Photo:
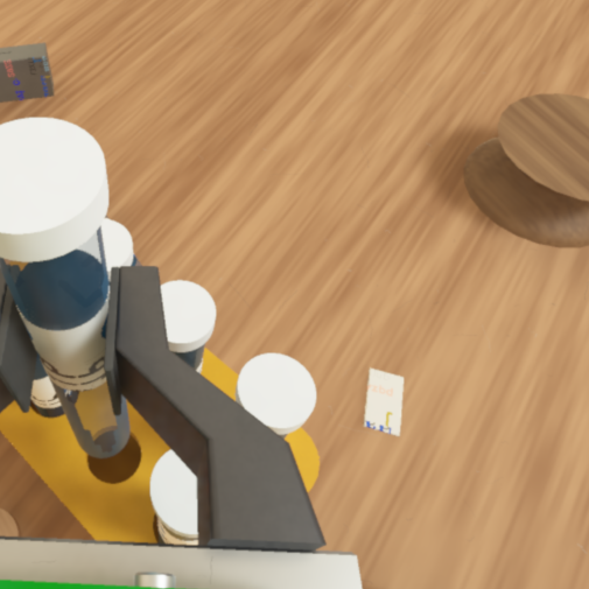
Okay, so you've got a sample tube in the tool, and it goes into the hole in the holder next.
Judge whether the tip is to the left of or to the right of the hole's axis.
Left
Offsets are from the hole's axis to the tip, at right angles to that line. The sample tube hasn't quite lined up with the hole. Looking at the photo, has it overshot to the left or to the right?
It has overshot to the left.
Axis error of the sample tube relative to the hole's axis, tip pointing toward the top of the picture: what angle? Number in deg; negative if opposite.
0
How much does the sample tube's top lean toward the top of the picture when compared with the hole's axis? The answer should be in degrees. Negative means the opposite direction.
0
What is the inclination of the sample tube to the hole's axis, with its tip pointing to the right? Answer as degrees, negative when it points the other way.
0
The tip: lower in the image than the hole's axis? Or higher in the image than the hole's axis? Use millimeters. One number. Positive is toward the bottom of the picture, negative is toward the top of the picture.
1.7
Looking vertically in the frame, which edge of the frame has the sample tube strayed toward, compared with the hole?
The bottom edge
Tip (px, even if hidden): [103, 430]
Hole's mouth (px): [113, 454]
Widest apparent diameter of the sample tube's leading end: 50 px
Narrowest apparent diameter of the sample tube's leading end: 48 px
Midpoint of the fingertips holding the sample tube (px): [73, 296]
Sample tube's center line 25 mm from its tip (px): [95, 403]
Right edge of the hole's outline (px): [141, 453]
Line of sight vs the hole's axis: 14°
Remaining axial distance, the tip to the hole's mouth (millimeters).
Unclear from nearly end-on: about 30 to 52 mm. A look from the side would help.
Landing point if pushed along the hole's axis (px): [111, 458]
